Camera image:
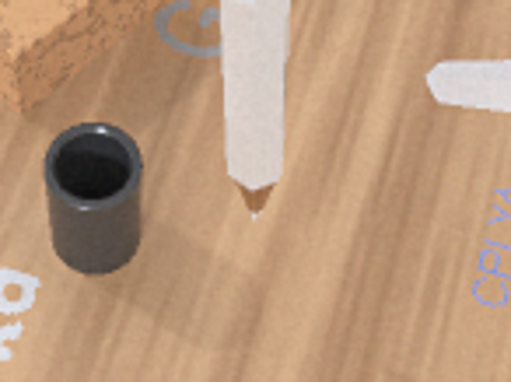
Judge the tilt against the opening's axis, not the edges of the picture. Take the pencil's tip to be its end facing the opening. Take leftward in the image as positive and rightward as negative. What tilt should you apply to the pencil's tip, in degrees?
5°
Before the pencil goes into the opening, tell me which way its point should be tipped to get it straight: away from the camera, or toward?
Toward
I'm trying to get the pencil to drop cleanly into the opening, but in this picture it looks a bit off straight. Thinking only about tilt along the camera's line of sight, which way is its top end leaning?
Toward the camera
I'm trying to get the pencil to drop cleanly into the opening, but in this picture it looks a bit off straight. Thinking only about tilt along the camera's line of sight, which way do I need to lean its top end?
Away from the camera
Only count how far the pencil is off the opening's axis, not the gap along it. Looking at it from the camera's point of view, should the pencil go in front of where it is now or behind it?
behind
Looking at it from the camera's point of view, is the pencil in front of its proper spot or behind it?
front
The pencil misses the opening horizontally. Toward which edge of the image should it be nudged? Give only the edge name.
left
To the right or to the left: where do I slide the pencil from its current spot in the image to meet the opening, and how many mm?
To the left, 32 mm
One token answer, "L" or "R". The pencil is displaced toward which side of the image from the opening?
R
